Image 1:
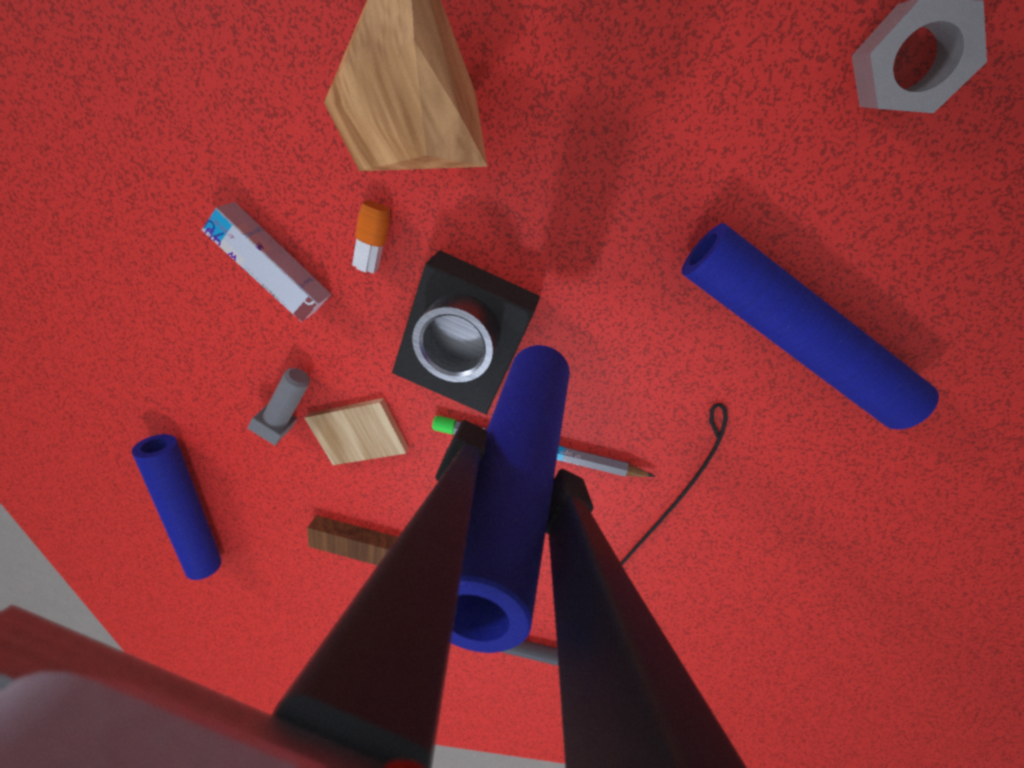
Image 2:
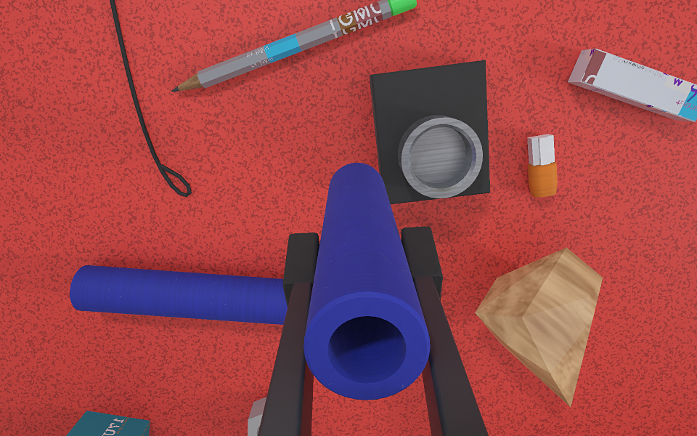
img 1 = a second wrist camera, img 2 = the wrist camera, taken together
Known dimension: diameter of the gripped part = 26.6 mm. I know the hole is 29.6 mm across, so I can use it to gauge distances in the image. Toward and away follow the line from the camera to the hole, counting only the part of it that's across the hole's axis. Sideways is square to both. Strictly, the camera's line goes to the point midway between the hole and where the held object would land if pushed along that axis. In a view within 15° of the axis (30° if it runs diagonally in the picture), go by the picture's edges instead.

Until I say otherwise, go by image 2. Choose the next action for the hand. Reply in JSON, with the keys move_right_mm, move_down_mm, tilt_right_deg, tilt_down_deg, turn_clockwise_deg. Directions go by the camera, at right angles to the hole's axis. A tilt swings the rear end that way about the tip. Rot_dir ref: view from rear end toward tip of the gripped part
{"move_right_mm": 40.4, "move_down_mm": -14.4, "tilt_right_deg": 0, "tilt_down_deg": -2, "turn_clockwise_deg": 0}
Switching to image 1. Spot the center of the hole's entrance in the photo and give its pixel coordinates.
[452, 346]
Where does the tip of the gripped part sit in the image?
[540, 372]
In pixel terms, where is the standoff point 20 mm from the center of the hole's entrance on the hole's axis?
[439, 366]
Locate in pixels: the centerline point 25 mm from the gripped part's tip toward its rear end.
[533, 399]
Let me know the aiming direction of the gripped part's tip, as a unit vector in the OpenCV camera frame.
[0.16, -0.47, 0.87]
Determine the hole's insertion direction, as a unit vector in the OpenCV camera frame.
[0.18, -0.51, 0.84]
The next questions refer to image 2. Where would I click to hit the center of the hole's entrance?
[441, 158]
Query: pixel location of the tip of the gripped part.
[356, 190]
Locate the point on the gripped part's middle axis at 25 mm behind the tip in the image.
[357, 205]
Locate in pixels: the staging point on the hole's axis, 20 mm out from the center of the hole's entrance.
[450, 166]
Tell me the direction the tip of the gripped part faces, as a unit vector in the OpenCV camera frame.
[0.01, -0.32, 0.95]
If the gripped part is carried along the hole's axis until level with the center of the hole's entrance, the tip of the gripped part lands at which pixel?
[356, 188]
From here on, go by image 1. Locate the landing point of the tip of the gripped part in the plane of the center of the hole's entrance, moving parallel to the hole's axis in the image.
[541, 367]
